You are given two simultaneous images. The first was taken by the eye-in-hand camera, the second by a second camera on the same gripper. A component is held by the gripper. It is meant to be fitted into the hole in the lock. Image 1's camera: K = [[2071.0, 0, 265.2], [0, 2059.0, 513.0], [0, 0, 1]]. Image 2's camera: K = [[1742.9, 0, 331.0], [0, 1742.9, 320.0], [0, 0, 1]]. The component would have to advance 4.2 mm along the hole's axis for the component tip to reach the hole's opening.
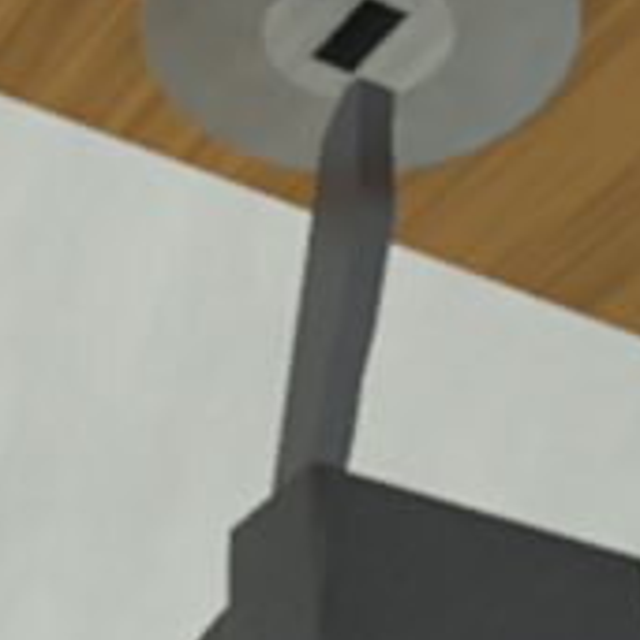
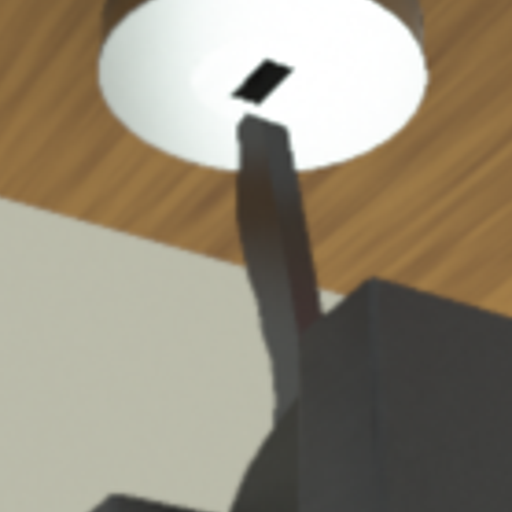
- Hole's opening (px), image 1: [359, 35]
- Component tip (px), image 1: [370, 88]
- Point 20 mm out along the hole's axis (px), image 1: [363, 295]
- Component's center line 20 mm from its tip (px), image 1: [328, 389]
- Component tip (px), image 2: [254, 122]
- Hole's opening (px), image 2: [262, 81]
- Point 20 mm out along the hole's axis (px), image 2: [260, 286]
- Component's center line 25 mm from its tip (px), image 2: [290, 344]
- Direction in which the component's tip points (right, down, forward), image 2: [-0.14, -0.74, 0.66]
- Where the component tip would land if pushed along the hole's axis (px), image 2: [254, 81]
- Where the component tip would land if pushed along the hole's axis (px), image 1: [369, 36]
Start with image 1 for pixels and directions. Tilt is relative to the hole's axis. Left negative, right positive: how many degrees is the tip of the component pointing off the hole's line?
8°
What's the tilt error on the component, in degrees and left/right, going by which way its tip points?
8° right
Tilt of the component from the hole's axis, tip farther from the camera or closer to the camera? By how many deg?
Closer, 13°
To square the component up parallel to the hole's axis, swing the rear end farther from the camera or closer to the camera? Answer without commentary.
Closer
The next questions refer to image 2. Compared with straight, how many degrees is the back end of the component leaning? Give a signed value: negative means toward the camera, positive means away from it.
-14°
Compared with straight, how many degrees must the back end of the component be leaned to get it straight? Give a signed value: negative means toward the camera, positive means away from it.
+14°
